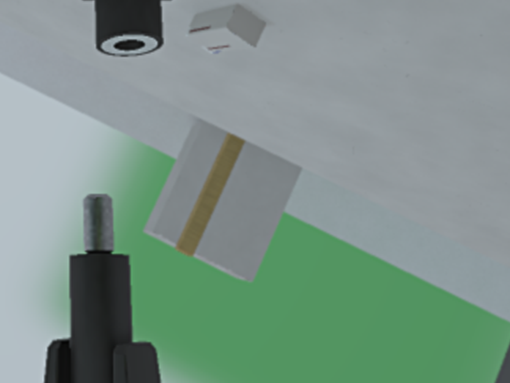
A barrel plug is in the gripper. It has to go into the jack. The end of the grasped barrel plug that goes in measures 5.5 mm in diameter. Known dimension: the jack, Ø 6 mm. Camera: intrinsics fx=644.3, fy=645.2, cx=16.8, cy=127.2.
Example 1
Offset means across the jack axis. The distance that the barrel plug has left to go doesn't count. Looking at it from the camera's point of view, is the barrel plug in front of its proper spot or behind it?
behind
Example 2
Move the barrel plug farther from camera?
No
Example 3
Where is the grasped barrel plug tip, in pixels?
(97, 195)
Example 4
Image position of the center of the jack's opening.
(129, 45)
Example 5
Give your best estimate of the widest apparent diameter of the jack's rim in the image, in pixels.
32 px
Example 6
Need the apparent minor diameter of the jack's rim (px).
11 px
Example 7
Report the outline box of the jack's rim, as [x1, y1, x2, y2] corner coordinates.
[113, 39, 145, 50]
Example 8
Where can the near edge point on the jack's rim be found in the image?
(129, 39)
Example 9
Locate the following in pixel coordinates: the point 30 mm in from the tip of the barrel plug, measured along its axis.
(102, 366)
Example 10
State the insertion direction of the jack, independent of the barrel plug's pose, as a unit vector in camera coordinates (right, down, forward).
[0.01, -0.97, 0.23]
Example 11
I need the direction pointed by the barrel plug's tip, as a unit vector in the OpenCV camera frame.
[0.00, -0.97, 0.25]
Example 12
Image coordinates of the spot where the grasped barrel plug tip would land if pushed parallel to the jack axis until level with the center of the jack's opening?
(94, 56)
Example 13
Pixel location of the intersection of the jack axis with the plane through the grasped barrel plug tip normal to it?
(134, 190)
